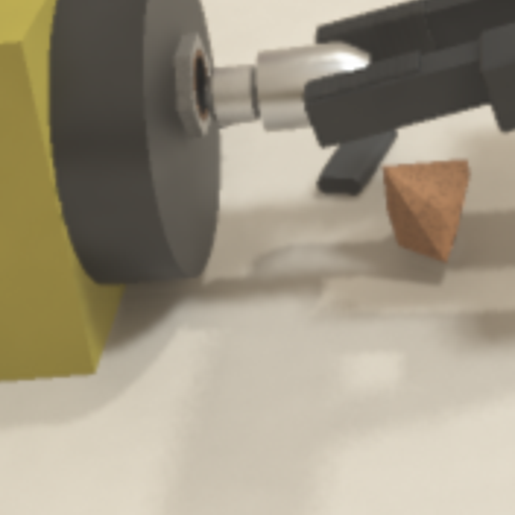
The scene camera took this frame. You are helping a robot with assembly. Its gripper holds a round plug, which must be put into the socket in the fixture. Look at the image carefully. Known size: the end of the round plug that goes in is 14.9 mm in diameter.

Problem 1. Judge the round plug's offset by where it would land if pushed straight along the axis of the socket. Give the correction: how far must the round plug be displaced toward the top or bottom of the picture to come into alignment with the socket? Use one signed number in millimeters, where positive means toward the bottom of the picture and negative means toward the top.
-3.4 mm
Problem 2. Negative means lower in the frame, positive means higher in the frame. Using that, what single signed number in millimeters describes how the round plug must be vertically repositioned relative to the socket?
+3.4 mm
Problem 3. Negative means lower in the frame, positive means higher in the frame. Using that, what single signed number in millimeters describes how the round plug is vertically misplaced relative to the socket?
-3.4 mm
